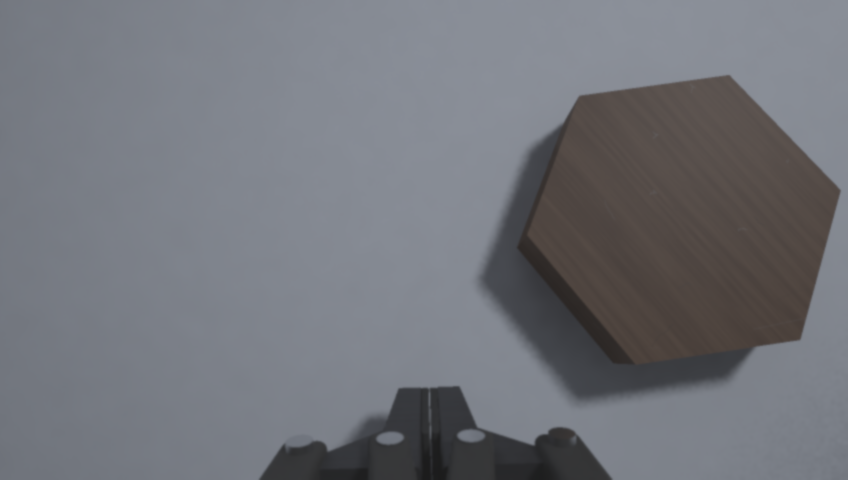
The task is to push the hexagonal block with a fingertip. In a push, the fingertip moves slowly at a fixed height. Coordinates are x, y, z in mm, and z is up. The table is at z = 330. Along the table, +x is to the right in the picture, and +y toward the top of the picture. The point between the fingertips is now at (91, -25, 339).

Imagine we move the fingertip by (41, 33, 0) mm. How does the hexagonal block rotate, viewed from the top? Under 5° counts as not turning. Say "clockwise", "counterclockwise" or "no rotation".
no rotation
